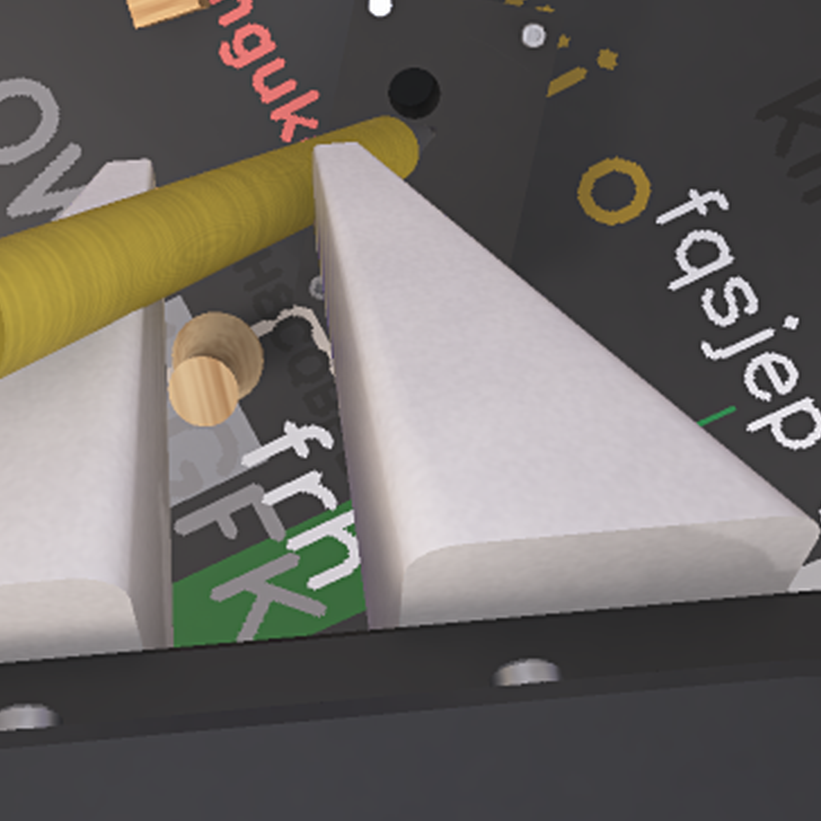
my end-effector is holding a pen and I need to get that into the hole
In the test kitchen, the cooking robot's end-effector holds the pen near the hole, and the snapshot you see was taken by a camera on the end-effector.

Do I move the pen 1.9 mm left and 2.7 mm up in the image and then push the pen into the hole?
Not yet. Tilt the pen's rear end 22° right, pivoting on its leading end. Then make that move, and push it straight in.
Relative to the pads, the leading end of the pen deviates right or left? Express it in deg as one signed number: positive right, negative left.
30
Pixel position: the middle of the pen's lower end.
[434, 130]
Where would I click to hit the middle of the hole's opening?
[414, 93]
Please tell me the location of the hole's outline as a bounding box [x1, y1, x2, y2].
[388, 67, 440, 119]
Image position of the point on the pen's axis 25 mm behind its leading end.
[382, 151]
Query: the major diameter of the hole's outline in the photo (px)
52 px
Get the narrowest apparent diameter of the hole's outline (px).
51 px
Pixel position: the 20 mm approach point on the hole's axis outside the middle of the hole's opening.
[418, 103]
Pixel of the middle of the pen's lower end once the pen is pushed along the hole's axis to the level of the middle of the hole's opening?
[423, 106]
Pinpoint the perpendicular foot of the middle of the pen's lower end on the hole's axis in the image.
[423, 114]
